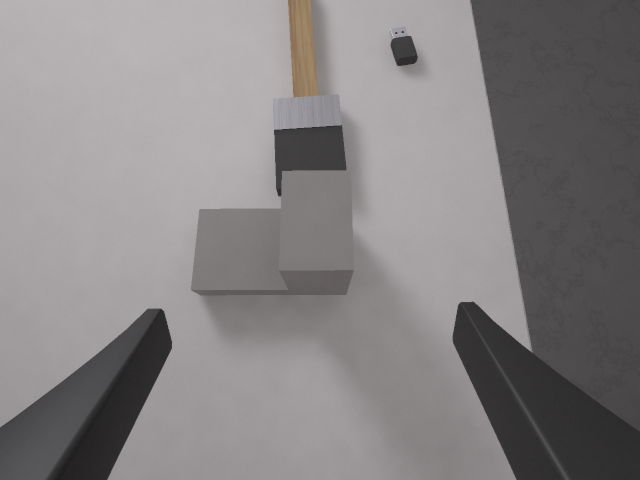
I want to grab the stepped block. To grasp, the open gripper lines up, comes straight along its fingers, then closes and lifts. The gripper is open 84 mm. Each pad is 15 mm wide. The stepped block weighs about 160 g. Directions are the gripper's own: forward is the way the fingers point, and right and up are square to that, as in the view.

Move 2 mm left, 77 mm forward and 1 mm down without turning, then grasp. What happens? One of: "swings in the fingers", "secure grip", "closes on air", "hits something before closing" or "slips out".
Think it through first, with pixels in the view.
Open fingertips: (222, 222) and (399, 218)
Their height above the table: 71 mm
Way in: clear.
The fingers overlap it by 2 mm from their tips.
They meet a corner or a slope.
That's too steep for friction to hold.
Answer: slips out

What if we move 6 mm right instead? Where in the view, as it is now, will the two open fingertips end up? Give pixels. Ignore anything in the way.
(187, 326) and (474, 320)

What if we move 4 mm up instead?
(165, 316) and (457, 310)

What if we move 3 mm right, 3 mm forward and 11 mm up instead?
(173, 290) and (465, 283)

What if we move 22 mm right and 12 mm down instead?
(246, 356) and (521, 350)

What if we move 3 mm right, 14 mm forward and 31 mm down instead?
(208, 368) and (439, 363)

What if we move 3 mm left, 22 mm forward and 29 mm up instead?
(166, 207) and (435, 200)

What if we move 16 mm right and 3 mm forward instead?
(225, 318) and (505, 313)
